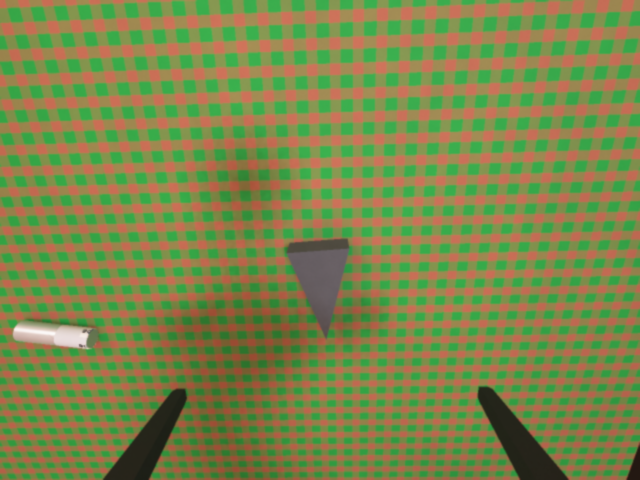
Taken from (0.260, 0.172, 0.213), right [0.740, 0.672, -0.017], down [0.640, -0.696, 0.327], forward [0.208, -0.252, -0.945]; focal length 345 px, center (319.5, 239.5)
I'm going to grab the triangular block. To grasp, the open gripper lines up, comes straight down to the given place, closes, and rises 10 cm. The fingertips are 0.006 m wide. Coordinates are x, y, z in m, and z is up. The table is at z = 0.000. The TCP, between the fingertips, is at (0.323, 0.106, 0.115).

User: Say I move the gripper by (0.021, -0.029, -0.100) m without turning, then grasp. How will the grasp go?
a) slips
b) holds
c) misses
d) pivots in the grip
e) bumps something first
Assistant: b

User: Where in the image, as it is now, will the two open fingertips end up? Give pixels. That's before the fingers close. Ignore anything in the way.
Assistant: (244, 324) and (400, 322)

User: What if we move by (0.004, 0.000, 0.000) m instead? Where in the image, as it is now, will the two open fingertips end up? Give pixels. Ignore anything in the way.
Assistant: (195, 399) and (485, 398)

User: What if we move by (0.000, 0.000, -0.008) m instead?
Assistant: (193, 378) and (469, 376)
